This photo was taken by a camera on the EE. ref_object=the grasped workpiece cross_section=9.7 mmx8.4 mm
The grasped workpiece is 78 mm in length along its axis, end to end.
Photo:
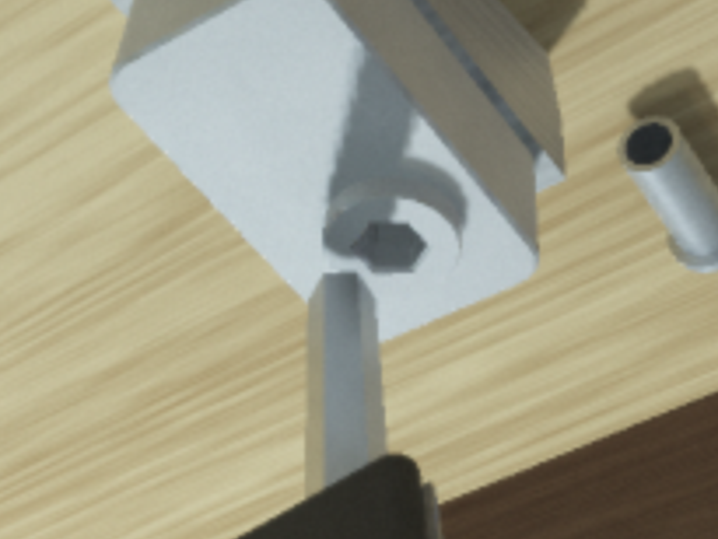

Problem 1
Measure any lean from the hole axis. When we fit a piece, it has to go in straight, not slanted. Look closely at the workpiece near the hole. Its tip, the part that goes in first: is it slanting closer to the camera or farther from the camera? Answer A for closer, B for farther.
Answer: B

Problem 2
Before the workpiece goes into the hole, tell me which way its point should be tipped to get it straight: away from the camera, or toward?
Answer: Toward

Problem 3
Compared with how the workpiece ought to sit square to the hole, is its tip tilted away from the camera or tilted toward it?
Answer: Away from the camera

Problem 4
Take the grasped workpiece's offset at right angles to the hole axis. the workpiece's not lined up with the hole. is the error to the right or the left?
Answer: to the left

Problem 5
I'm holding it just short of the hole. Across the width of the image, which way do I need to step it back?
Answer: To the right.

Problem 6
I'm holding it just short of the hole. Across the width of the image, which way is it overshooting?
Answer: To the left.

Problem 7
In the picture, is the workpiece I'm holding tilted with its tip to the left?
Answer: Yes

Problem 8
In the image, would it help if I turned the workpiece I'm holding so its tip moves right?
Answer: Yes

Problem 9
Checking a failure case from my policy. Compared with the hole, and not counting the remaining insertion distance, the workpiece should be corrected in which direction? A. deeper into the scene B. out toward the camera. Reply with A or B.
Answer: B

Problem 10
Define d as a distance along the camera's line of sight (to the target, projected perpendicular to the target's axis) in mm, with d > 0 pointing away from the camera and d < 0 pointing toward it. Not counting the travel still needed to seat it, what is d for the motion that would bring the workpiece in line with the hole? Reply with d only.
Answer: -6
